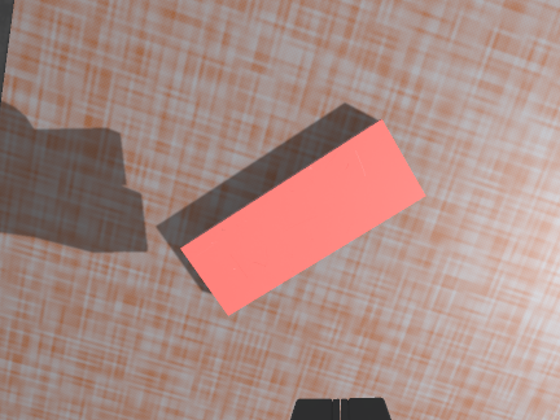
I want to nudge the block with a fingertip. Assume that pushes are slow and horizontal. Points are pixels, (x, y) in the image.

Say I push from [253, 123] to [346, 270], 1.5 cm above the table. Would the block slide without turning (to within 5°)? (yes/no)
no
